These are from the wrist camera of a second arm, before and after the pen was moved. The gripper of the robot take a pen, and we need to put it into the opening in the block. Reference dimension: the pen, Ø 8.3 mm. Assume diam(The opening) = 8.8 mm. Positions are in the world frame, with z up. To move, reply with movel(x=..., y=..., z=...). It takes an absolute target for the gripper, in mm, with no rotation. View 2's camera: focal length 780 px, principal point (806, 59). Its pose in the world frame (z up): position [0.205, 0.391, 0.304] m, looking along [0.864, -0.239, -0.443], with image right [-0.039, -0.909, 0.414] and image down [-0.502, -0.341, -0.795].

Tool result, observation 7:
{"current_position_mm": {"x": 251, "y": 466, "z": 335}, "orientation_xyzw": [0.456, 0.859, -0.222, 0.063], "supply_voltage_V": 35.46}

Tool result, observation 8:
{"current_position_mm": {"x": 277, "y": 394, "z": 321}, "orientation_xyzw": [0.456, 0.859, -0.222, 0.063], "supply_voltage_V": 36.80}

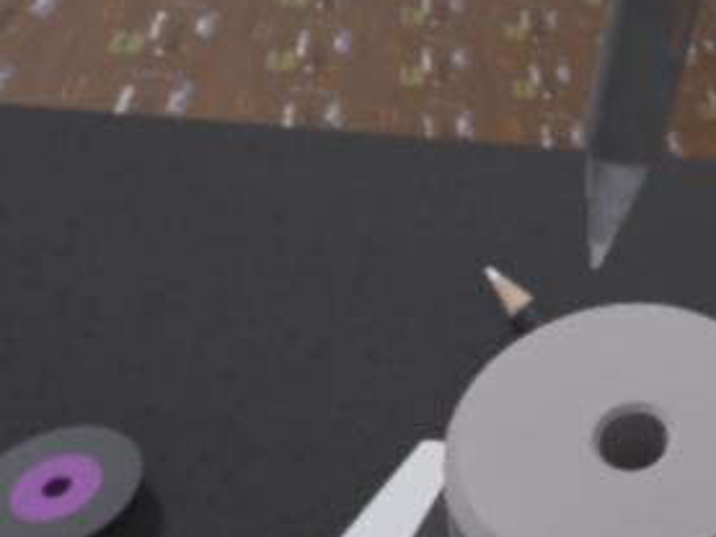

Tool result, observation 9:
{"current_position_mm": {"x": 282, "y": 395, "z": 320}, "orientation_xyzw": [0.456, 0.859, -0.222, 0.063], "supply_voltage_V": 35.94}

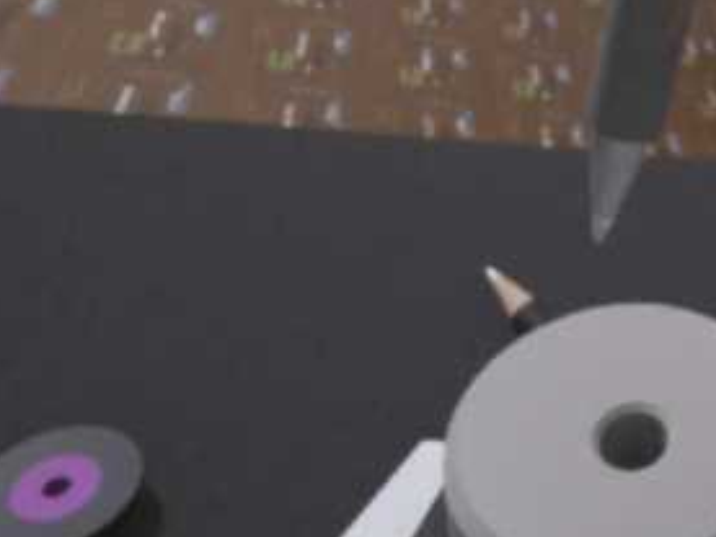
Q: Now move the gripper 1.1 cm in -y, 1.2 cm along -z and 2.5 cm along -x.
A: movel(x=257, y=384, z=308)
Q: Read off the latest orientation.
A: [0.456, 0.859, -0.222, 0.063]
